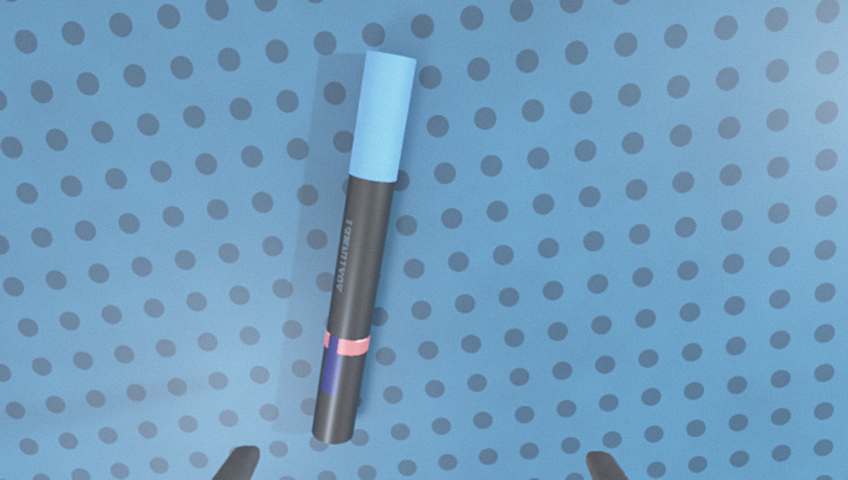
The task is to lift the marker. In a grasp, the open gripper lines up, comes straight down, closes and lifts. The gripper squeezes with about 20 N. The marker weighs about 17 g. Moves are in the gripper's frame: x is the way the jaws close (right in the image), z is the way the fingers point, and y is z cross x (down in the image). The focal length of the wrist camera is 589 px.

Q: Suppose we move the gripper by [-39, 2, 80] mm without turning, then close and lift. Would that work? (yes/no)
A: yes

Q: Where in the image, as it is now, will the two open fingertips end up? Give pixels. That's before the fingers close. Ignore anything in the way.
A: [215, 326] and [425, 329]

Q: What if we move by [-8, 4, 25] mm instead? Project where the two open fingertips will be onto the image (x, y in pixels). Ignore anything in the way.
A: [256, 411] and [533, 415]

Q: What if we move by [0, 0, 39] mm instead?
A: [295, 376] and [552, 380]
